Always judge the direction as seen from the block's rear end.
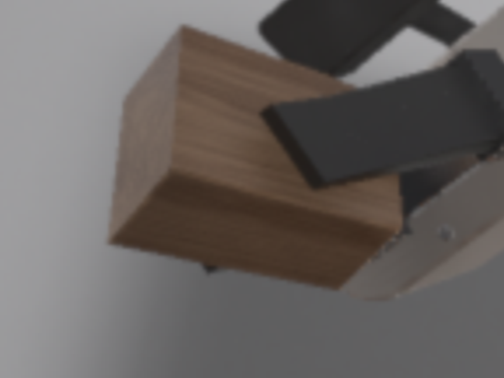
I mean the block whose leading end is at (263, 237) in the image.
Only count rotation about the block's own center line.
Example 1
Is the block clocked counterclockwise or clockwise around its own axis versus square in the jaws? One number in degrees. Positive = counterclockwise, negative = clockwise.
-8
